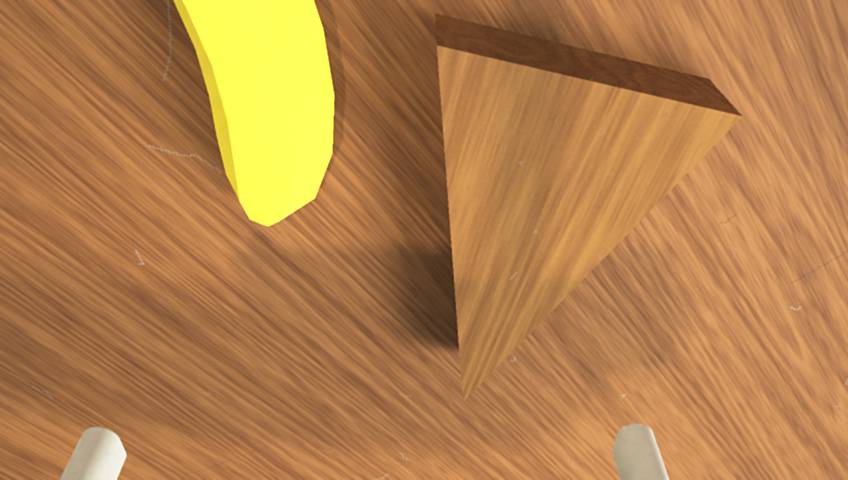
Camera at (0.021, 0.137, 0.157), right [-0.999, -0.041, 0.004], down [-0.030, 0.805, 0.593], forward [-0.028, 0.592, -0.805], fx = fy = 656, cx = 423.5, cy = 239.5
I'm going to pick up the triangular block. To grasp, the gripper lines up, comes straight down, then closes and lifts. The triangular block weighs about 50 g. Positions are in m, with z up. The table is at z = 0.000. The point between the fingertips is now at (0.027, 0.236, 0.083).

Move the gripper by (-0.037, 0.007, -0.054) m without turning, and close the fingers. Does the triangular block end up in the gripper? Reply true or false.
false

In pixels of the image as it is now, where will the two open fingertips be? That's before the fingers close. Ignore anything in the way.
(355, 282) and (699, 280)

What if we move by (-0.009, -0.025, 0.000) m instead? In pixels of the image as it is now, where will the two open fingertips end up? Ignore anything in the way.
(148, 342) and (703, 339)
